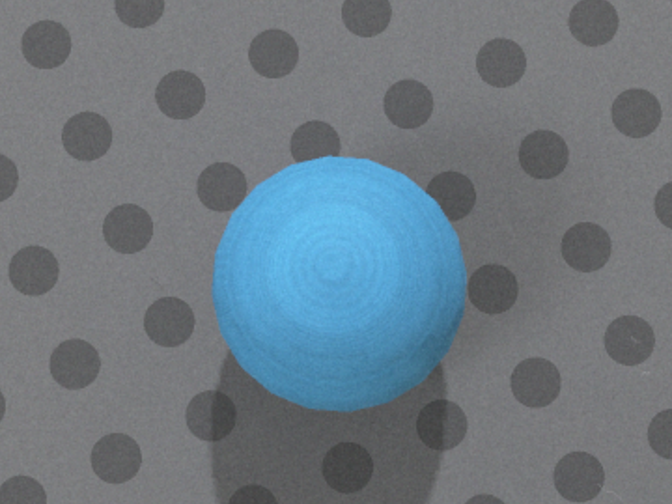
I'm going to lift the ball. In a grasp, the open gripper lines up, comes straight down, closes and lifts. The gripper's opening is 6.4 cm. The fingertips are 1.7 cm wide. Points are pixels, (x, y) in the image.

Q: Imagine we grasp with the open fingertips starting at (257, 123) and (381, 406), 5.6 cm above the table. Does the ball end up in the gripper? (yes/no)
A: no
